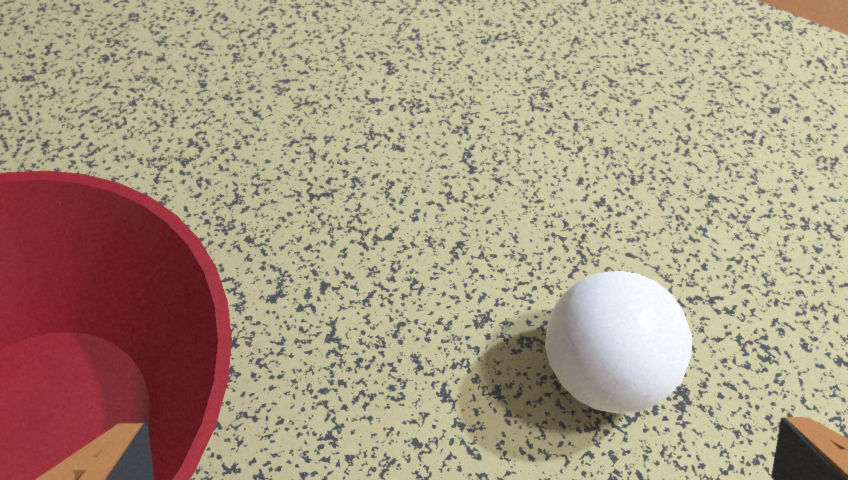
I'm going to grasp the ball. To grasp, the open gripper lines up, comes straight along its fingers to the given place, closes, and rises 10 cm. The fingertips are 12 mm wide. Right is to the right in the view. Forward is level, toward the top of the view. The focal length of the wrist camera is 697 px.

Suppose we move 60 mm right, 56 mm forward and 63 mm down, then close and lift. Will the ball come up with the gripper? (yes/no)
yes

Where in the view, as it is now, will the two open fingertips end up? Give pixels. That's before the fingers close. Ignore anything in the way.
(469, 326) and (830, 324)
